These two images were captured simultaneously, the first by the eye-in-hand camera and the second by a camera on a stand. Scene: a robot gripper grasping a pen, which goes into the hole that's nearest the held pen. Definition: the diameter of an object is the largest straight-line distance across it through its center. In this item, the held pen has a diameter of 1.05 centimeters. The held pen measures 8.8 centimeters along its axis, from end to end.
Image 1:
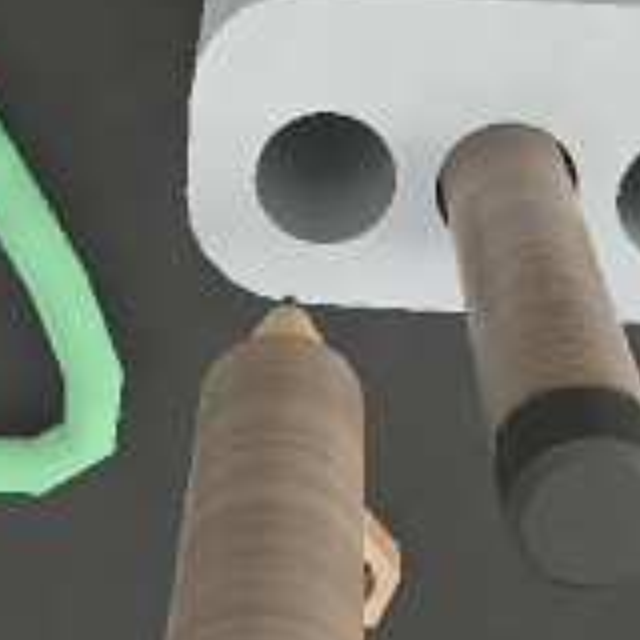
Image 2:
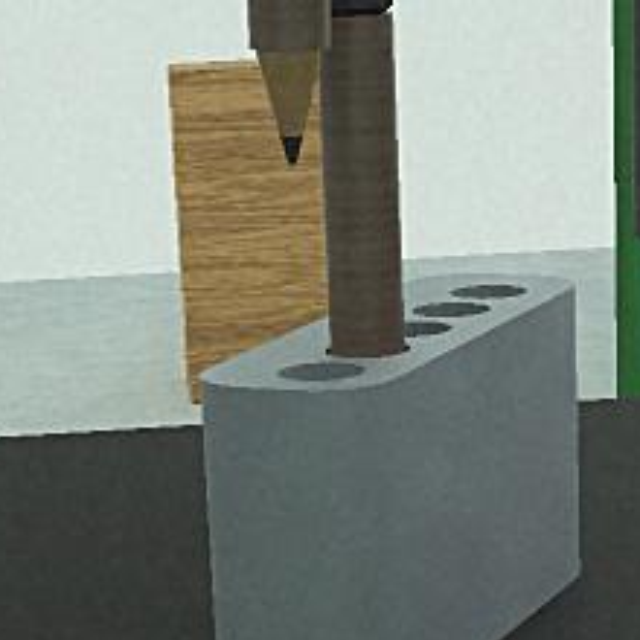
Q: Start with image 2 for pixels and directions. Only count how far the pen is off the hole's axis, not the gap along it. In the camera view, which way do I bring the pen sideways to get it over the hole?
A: To the right
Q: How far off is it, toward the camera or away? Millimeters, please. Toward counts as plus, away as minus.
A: +2 mm
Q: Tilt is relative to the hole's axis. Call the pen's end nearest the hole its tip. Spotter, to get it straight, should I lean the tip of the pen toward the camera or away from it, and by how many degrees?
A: Toward the camera, 2°
